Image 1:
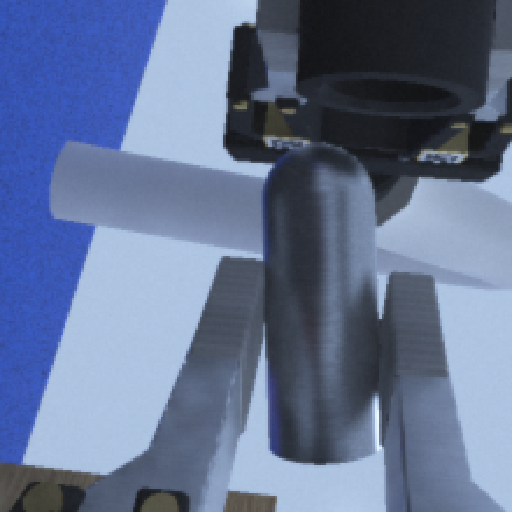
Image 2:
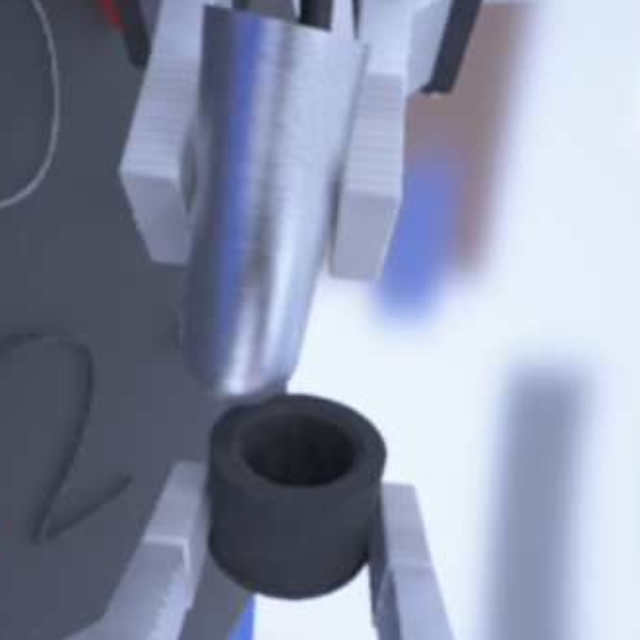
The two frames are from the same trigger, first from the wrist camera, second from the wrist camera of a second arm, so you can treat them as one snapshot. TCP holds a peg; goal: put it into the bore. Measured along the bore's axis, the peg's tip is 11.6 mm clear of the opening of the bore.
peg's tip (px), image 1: (316, 144)
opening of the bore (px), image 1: (388, 98)
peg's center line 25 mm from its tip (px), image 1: (319, 259)
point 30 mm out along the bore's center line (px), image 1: (376, 235)
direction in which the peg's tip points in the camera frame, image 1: [-0.03, -1.00, 0.03]
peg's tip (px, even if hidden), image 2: (234, 393)
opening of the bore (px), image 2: (298, 441)
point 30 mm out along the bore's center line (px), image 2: (310, 321)
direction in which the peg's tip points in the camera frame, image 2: [-0.19, 0.78, 0.59]
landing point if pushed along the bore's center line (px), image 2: (234, 435)
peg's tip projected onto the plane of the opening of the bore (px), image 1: (320, 92)
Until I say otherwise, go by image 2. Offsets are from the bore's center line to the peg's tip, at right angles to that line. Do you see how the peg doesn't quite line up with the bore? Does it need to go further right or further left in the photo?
It needs to go further right.
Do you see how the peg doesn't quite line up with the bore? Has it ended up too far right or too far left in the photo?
It's ended up too far left.
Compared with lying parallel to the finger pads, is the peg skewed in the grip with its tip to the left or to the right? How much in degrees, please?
7° left
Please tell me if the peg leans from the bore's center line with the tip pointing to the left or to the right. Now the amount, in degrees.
7° left
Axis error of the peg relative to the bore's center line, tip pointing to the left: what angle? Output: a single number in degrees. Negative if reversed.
+7
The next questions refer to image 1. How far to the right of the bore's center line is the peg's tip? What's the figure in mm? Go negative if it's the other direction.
-14.9
